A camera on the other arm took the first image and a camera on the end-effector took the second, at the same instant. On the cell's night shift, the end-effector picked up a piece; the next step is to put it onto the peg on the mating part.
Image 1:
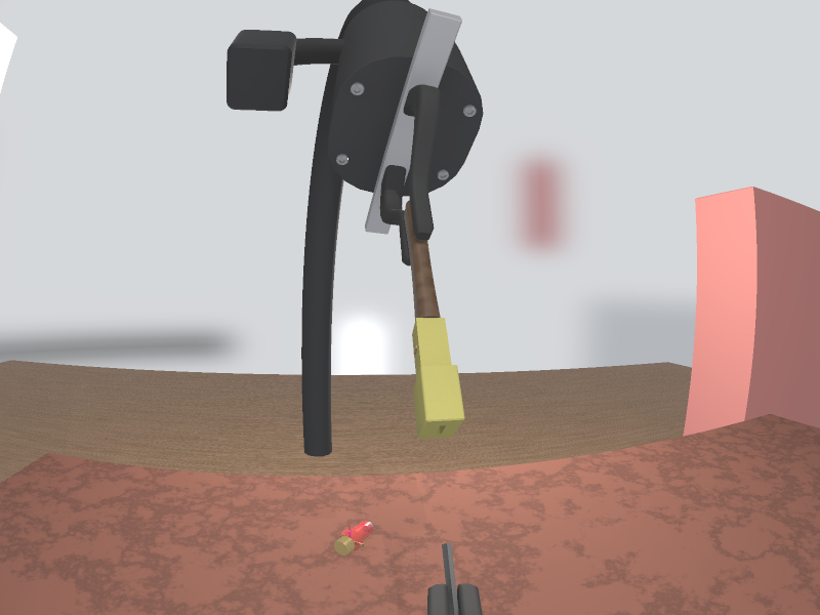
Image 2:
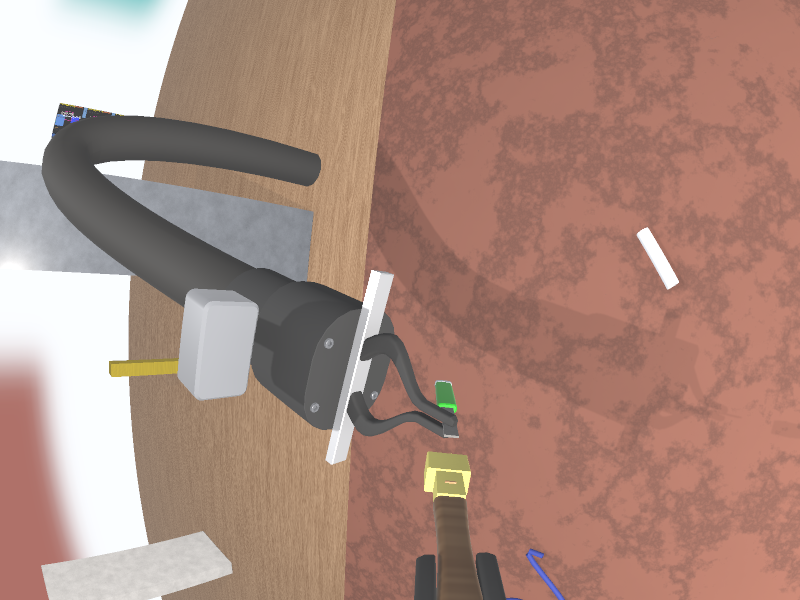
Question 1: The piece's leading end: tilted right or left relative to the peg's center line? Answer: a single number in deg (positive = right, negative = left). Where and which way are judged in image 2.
0
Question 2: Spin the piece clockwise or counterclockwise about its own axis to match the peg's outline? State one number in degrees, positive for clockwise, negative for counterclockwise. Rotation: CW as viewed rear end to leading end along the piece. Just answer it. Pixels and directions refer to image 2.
0
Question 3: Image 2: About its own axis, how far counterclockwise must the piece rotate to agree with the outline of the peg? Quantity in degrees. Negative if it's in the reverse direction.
0
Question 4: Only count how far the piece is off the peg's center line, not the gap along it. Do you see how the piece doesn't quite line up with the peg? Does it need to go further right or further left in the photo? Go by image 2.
It needs to go further right.
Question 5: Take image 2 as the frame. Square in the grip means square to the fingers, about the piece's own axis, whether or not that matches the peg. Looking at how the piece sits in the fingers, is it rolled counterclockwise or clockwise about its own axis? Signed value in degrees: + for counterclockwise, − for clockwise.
-8
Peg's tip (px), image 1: (446, 543)
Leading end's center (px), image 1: (440, 430)
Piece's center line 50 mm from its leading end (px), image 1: (420, 263)
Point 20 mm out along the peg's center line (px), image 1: (437, 460)
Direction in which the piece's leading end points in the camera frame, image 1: [0.09, 0.83, -0.55]
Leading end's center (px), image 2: (445, 464)
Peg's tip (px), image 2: (451, 436)
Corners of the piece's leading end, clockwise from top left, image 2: (427, 450), (467, 454), (463, 477), (423, 473)
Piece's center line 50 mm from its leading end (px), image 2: (454, 548)
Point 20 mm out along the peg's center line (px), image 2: (454, 455)
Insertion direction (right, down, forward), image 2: [0.05, -0.04, 1.00]
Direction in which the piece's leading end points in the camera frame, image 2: [0.04, -0.04, 1.00]
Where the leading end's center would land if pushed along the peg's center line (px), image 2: (442, 437)
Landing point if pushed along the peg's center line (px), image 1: (453, 542)
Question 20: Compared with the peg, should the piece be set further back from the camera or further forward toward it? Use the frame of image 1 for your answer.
Further back
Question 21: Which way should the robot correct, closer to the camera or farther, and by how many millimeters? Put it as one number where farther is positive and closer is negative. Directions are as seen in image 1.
+3 mm
